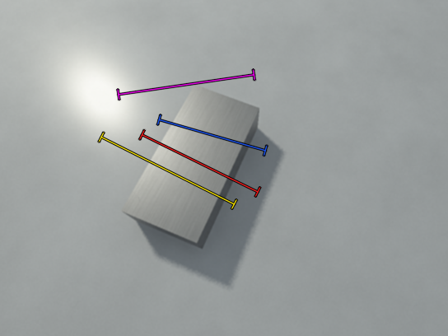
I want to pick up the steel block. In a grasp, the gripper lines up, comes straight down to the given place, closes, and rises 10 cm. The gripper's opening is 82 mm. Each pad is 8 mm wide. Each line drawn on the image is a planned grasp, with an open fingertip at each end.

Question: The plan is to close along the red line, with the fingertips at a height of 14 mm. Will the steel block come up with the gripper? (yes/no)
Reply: yes
